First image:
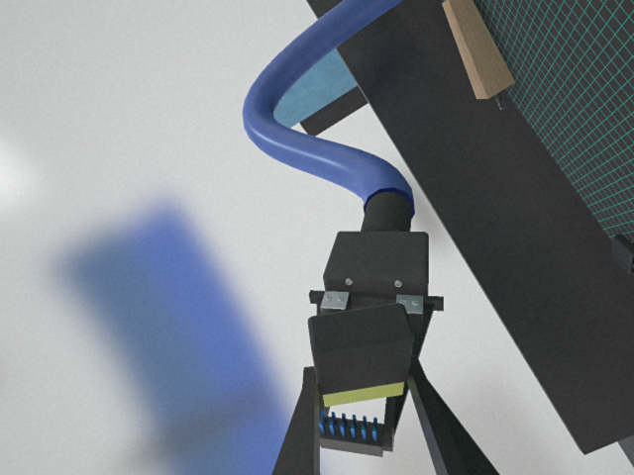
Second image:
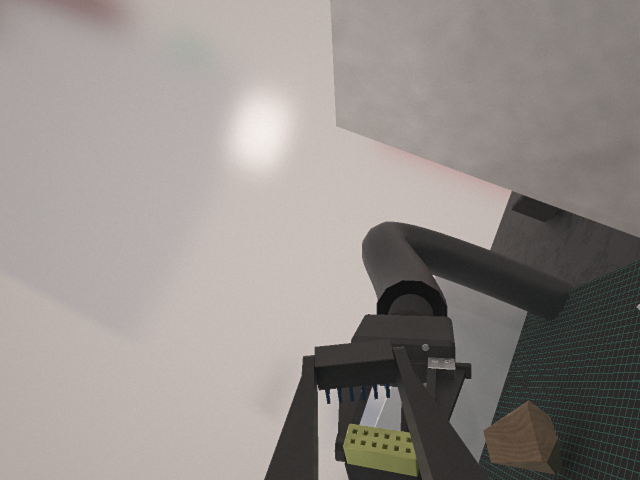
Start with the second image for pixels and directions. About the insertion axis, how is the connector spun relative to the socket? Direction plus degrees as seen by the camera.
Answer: CCW 18°
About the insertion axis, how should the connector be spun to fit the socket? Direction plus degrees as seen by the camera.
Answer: CW 18°
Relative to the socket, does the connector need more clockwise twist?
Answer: Yes.
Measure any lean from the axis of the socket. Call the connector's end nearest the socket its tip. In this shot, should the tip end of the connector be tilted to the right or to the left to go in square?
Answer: It should be tilted to the right.
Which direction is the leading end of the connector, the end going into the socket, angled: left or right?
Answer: left
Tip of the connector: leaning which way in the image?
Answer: Left
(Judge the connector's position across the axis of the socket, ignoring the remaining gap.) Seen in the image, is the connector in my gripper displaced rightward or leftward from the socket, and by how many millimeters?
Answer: Leftward, 6 mm
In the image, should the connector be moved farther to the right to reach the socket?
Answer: Yes
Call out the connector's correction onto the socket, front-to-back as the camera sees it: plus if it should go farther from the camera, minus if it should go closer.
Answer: -4 mm
